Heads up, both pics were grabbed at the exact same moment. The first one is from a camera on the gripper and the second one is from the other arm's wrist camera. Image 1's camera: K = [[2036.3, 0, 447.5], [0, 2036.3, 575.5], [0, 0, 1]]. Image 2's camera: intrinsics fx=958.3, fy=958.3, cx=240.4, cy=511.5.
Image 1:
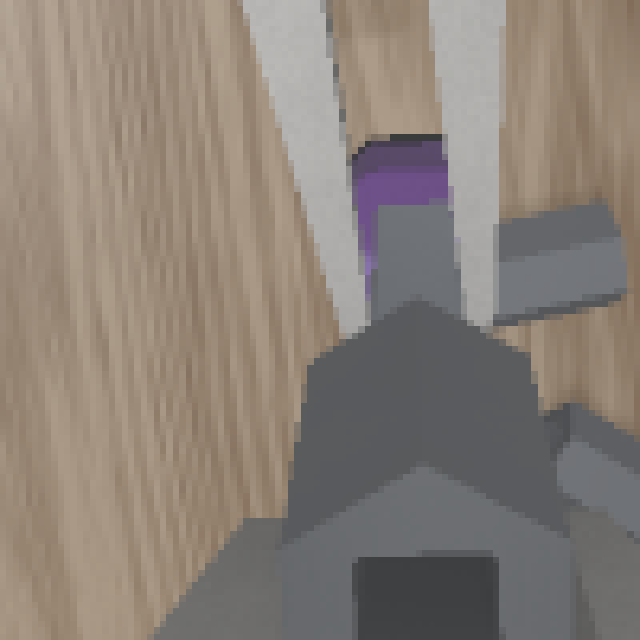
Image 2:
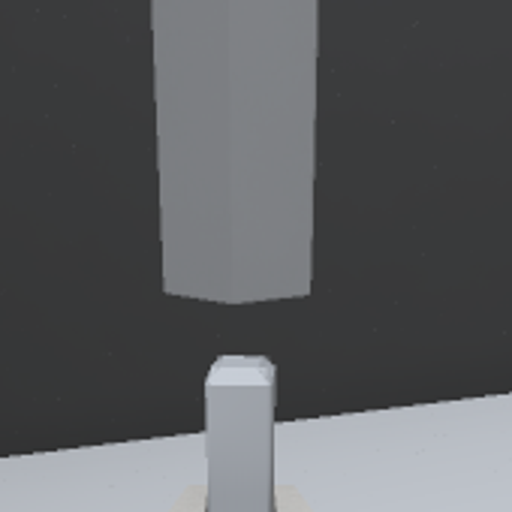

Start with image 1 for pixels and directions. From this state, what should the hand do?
It's lined up and straight, so push it straight on.
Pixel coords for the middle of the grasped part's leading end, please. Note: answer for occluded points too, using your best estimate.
(421, 418)
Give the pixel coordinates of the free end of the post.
(420, 384)
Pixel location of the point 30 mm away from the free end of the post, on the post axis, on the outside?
(423, 485)
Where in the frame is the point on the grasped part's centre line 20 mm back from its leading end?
(423, 489)
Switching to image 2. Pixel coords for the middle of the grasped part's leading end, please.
(240, 285)
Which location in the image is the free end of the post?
(240, 361)
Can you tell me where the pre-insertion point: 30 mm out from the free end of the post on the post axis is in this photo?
(239, 140)
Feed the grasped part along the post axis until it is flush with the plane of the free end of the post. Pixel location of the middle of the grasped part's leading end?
(240, 361)
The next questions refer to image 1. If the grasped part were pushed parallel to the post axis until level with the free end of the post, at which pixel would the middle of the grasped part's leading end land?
(420, 385)
